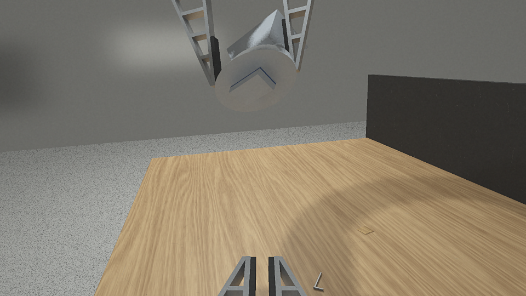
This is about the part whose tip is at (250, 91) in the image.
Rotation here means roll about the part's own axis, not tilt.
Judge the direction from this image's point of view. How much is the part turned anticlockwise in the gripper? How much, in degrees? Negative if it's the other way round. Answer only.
26
